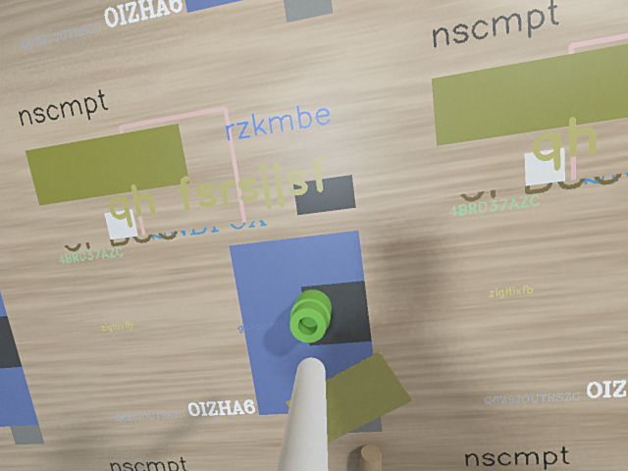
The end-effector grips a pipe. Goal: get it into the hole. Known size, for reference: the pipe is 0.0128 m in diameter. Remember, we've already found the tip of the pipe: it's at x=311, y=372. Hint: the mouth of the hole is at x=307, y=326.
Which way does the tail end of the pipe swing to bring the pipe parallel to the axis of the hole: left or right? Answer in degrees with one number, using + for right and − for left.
-2
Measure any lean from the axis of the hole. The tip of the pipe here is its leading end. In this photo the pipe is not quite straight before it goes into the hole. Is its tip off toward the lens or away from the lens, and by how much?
Away from the lens, 12°
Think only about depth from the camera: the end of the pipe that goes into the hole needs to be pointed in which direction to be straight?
Toward the camera
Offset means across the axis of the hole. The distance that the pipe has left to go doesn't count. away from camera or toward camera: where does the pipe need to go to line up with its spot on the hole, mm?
away from camera, 15.4 mm
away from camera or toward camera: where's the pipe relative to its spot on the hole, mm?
toward camera, 15.4 mm
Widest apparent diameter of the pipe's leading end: 29 px
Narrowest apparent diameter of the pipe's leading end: 28 px
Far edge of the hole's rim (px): x=305, y=334
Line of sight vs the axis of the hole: 26 degrees
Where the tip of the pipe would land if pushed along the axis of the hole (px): x=324, y=308
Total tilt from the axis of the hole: 13 degrees
